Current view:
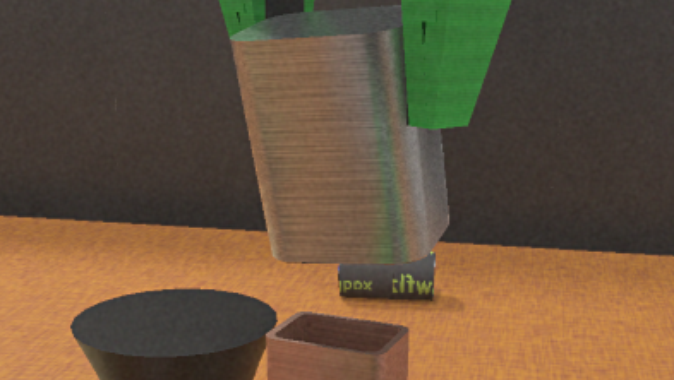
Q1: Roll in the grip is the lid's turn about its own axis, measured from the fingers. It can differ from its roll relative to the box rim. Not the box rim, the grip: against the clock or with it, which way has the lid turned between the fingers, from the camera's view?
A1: against

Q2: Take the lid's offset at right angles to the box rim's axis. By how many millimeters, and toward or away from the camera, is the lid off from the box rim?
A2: 7 mm away from the camera.

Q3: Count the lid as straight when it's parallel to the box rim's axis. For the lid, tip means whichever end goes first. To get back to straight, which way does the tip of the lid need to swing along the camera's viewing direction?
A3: Toward the camera

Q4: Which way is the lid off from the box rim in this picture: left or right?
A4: right

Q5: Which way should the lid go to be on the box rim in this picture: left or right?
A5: left

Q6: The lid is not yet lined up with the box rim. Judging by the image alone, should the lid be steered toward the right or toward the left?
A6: Toward the left

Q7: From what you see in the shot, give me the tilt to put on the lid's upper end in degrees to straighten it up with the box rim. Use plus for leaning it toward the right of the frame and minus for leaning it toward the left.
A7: 8.5°

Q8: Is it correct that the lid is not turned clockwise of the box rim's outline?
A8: Yes

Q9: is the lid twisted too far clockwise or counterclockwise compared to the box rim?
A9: counterclockwise
